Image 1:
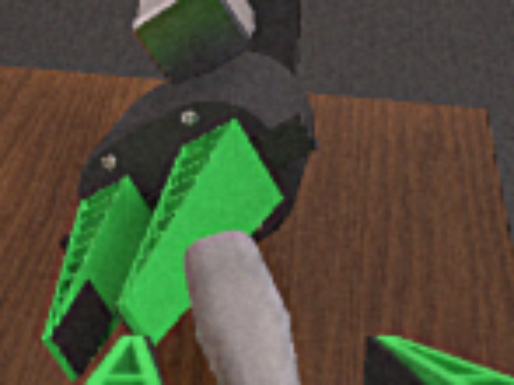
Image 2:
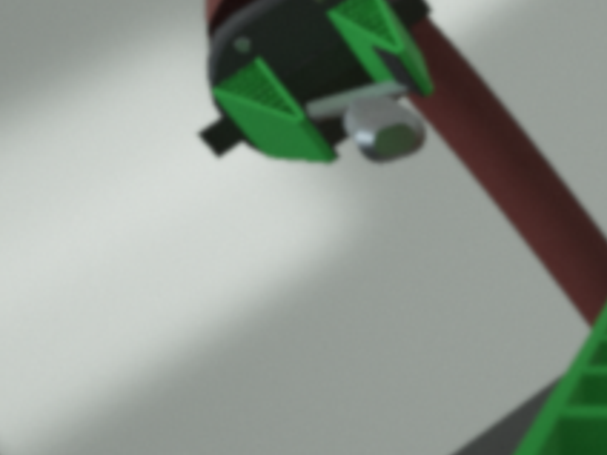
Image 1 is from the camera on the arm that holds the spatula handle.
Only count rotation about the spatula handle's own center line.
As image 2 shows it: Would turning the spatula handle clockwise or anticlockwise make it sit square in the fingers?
anticlockwise
